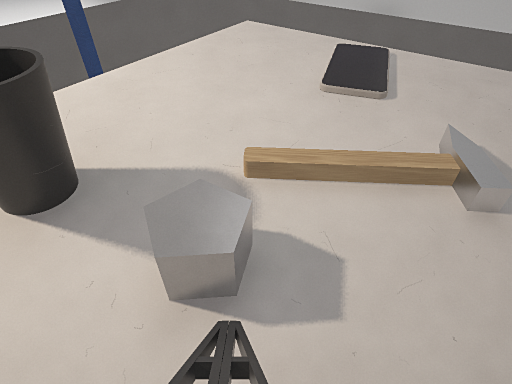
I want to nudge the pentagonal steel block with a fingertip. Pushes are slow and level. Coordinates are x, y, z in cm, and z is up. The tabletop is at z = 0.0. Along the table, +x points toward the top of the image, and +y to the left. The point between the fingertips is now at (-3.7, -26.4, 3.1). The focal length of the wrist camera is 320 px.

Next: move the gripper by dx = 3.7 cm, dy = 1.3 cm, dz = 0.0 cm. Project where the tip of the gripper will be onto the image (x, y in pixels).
(206, 249)

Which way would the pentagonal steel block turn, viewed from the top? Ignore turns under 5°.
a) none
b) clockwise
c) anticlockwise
a

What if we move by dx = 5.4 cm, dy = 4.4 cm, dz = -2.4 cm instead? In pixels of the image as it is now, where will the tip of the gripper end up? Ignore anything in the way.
(159, 251)

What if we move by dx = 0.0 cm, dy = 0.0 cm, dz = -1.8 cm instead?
(231, 345)

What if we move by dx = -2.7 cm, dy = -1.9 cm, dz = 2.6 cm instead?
(287, 379)

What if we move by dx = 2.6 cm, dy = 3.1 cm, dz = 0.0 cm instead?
(163, 268)

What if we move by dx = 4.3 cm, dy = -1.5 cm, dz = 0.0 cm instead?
(265, 239)
